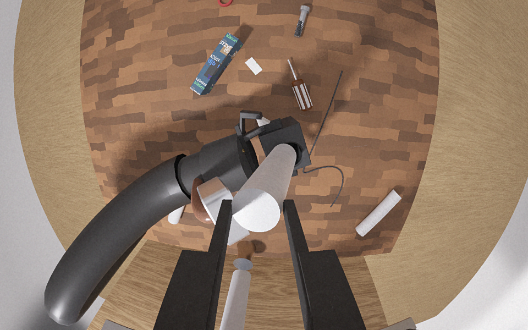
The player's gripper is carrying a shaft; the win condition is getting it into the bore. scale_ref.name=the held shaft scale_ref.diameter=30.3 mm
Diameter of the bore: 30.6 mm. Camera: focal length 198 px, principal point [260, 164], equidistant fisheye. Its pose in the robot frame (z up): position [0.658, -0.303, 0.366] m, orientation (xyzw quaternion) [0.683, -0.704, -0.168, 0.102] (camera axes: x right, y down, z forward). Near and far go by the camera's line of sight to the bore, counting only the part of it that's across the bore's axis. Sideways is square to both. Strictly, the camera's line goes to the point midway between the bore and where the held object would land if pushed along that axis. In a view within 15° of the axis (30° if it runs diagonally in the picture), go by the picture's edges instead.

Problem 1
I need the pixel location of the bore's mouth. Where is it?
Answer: [290, 155]

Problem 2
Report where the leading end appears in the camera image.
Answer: [283, 156]

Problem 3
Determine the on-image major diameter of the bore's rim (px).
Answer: 25 px

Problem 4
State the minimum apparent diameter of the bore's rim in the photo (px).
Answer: 23 px

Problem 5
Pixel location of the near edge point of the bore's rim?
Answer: [285, 144]

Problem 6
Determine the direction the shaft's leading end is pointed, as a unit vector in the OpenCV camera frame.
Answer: [0.24, -0.29, 0.93]

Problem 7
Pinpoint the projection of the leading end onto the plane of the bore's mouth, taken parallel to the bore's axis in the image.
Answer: [283, 154]

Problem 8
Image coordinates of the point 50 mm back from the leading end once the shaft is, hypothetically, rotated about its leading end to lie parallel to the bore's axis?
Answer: [290, 172]

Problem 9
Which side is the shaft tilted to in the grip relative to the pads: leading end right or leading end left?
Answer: right

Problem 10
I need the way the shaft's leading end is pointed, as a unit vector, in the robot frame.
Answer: [-0.08, -0.15, -0.98]

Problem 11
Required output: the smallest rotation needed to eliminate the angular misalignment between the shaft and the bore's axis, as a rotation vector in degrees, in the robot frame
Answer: [15, -4, -1]

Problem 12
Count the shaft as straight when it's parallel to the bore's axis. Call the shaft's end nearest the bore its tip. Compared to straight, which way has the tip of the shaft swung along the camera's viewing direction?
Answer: Away from the camera

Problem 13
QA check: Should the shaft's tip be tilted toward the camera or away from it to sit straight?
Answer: The tip should be tilted 10° toward the camera.

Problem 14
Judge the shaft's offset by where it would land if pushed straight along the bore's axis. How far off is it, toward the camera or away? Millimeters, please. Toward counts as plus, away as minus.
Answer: +4.1 mm

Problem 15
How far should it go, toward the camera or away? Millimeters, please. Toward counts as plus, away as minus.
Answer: -4.1 mm

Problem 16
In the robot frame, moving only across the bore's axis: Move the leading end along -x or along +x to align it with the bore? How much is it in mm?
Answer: -x, 0.8 mm

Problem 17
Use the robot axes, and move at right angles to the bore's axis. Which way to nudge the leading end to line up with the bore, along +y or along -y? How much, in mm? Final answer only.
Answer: -y, 8.7 mm

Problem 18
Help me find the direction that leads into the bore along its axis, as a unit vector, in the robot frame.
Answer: [-0.01, 0.10, -0.99]
